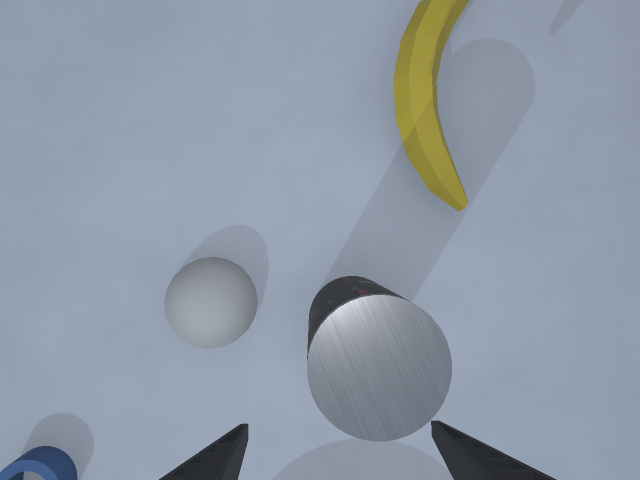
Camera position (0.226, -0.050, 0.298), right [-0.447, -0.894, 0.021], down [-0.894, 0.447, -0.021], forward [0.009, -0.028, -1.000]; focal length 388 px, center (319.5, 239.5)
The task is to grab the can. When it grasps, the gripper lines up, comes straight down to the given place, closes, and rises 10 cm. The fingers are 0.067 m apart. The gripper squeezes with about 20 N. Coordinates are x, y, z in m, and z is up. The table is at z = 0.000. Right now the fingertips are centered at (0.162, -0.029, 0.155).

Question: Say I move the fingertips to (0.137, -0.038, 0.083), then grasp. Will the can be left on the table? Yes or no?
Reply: Yes
